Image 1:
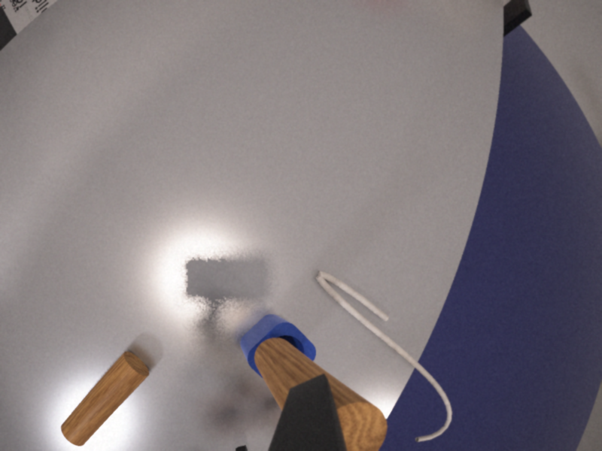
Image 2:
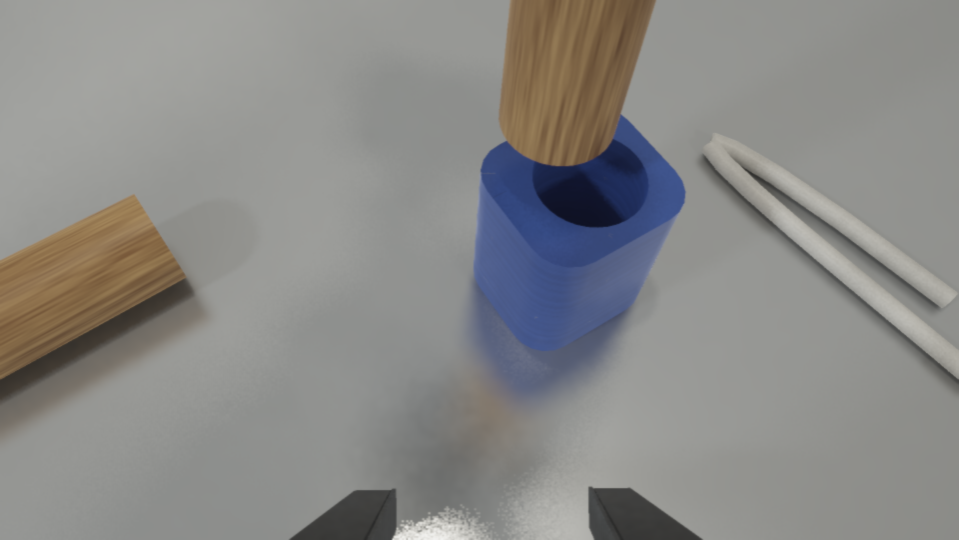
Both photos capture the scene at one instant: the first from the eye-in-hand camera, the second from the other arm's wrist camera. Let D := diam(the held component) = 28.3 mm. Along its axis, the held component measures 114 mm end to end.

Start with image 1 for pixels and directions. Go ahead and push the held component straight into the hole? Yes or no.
No. Move the held component 11 mm right and 3 mm toward the bottom of the picture. Then slide it straight in.
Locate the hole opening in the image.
(285, 354)
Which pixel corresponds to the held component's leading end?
(275, 357)
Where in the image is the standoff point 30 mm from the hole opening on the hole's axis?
(296, 365)
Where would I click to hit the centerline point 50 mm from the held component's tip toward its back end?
(295, 381)
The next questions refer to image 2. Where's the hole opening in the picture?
(590, 178)
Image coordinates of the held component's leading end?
(557, 119)
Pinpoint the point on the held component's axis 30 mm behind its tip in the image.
(577, 21)
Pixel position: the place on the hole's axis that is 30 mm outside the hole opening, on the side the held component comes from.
(614, 97)
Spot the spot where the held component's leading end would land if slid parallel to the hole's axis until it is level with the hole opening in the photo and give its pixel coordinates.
(548, 161)
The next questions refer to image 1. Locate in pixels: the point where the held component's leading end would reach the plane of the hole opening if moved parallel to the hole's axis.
(270, 351)
